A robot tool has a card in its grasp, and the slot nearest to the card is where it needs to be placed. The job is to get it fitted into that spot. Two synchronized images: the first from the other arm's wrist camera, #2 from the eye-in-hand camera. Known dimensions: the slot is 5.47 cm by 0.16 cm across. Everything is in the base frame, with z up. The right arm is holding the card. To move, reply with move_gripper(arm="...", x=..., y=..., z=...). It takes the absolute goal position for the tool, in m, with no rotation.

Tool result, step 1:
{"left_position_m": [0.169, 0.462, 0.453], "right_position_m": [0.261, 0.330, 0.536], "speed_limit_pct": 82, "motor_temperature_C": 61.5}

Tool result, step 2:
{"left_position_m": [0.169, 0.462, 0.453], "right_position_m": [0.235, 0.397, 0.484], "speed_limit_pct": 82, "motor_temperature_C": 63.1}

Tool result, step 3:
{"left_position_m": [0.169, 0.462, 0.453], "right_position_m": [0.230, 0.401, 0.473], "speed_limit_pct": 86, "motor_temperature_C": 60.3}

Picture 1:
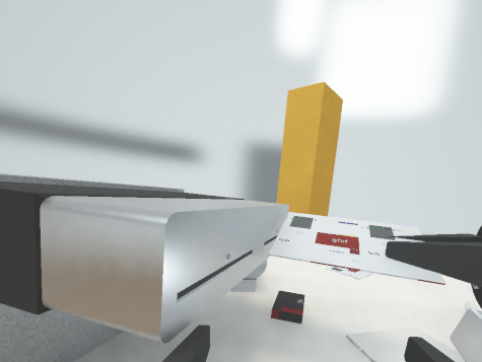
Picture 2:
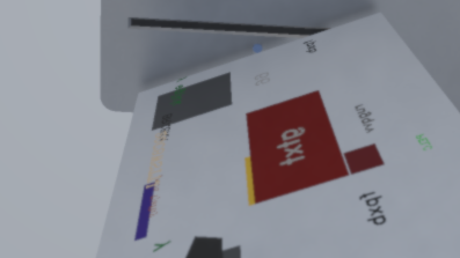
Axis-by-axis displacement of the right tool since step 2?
[-0.005, 0.004, -0.011]

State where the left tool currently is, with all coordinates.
[0.169, 0.462, 0.453]

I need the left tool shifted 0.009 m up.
move_gripper(arm="left", x=0.169, y=0.462, z=0.462)
